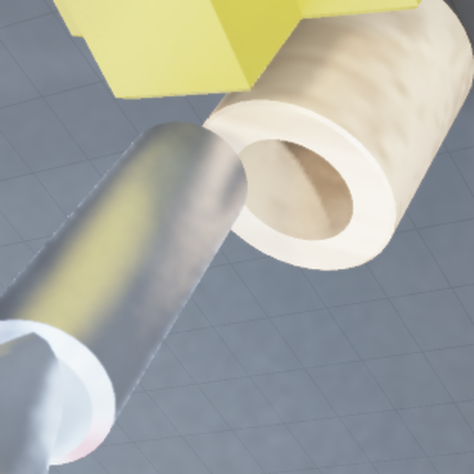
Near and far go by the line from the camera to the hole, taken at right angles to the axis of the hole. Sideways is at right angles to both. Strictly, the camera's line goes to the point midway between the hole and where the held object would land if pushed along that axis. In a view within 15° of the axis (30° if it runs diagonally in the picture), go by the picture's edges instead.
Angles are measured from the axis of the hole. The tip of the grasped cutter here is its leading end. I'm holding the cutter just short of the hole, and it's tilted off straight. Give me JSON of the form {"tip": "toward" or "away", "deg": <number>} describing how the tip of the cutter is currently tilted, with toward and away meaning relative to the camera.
{"tip": "away", "deg": 21.4}

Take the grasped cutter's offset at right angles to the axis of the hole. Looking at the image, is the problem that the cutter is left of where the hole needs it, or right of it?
It's left of it.
